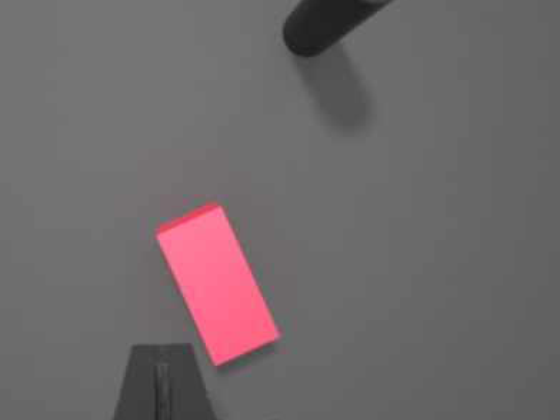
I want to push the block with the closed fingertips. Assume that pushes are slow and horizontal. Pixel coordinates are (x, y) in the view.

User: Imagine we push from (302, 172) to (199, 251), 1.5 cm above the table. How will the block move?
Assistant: It slides, and turns counterclockwise by about 40° (seen from above).
